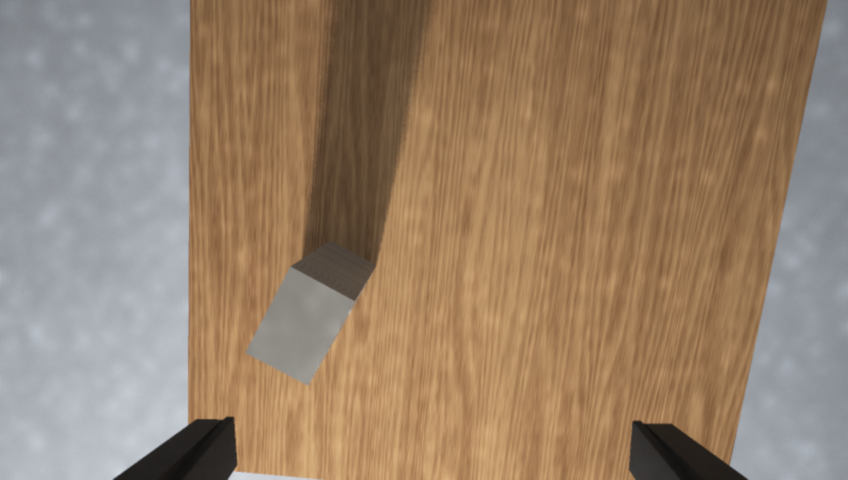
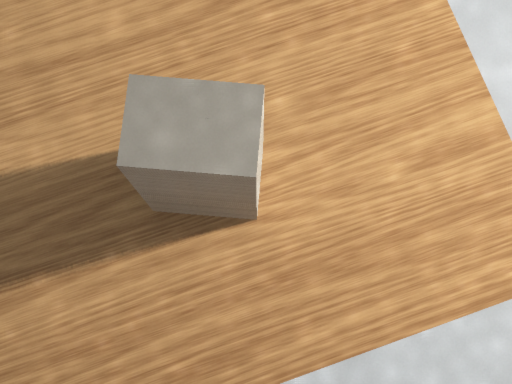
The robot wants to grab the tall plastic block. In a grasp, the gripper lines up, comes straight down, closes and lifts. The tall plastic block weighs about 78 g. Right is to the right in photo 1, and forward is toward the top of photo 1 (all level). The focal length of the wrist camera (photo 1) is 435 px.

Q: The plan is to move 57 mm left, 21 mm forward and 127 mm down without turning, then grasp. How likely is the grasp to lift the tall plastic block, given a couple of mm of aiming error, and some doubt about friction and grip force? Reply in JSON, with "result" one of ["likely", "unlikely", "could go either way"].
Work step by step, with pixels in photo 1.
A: Open fingertips: (234, 247) and (403, 247)
Their height above the table: 27 mm
Way in: clear.
The fingers overlap it by 43 mm from their tips.
They meet a corner or a slope.
That's too steep for friction to hold.
Answer: {"result": "unlikely"}

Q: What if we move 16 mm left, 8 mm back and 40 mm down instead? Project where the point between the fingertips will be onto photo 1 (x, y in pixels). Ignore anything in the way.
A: (380, 387)

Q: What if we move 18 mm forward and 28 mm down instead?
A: (431, 320)
